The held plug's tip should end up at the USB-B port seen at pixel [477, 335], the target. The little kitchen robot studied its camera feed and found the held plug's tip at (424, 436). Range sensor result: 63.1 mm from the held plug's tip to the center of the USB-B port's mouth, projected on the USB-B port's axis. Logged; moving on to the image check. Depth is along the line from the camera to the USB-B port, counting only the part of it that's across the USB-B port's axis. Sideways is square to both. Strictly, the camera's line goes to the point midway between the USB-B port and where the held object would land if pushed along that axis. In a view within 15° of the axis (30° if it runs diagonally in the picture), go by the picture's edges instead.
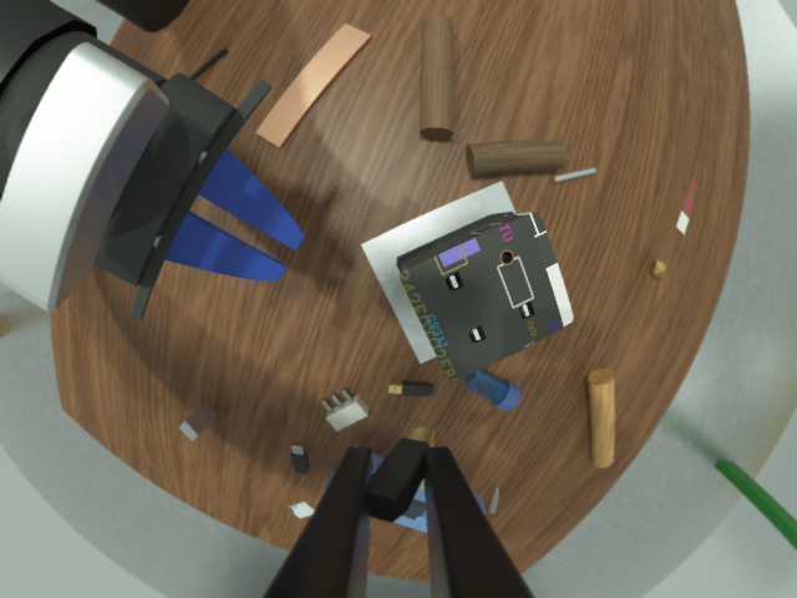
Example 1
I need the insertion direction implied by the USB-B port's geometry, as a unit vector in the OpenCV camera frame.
[0.00, -0.22, 0.98]
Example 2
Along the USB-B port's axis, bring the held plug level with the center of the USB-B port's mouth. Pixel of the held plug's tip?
(415, 363)
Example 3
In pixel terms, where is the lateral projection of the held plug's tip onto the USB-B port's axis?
(518, 395)
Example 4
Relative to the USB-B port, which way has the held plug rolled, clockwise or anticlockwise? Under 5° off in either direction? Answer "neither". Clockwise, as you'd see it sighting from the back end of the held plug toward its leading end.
Clockwise
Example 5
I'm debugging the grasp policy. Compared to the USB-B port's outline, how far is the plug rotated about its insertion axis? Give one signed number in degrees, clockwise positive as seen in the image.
26°
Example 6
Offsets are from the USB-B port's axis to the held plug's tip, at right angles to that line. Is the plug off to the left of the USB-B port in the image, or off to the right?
It's off to the left.
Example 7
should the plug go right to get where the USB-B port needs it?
yes
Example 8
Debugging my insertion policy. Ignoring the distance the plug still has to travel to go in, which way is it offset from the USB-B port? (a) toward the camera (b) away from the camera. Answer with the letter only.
b
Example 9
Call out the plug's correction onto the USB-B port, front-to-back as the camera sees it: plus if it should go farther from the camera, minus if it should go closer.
-2.3 mm
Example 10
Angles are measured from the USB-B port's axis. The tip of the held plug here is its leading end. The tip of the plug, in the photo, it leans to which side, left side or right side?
right
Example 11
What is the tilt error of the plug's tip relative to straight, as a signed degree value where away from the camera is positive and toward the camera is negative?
+15°
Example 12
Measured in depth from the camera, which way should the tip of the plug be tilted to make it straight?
Toward the camera
